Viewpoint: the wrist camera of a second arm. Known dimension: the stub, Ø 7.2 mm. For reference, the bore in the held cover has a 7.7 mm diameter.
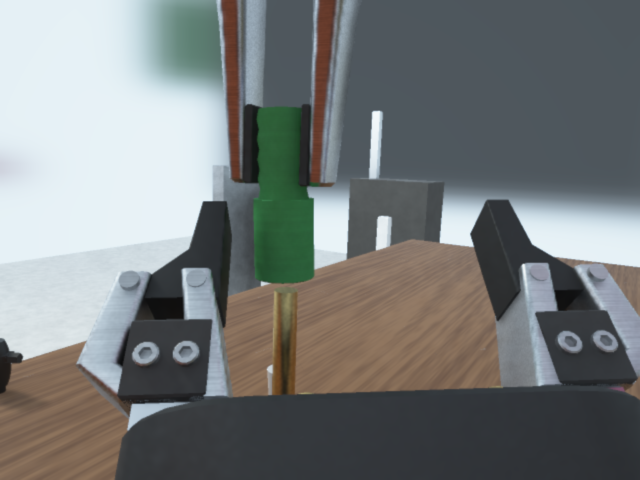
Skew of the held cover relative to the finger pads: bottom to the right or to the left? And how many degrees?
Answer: Right, 2°
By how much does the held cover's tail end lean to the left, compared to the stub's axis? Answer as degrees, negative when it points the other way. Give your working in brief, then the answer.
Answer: Bottom at (284, 276)
30 mm back along its center line: (283, 174)
If it were straight, that would be at (287, 174)
The difference has a component of 3.8 px to the left
At about 3.5 px/mm, that's 3.8 / 3.5 = 1.1 mm
Its tail end leans asin(1.1 / 30) = 2° that way, so its bottom points to the right
Answer: 2
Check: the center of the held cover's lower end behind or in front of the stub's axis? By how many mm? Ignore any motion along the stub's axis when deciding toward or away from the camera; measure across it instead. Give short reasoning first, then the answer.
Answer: Bottom at (284, 276), stub at (286, 290)
Gap along the axis ≈ 4.3 mm
Pushed straight on, it lands at (284, 291)
Its miss has a component of 1.1 px toward the viewer
Scale that way ≈ 0.89 px/mm
Offset = 1.1 / 0.89 = 1.2 mm
Answer: In front, 1.2 mm
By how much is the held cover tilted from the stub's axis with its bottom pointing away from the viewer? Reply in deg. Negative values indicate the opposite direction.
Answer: -1
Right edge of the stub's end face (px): (297, 290)
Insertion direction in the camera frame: [-0.04, 0.99, 0.16]
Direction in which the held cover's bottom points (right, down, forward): [0.00, 0.99, 0.15]
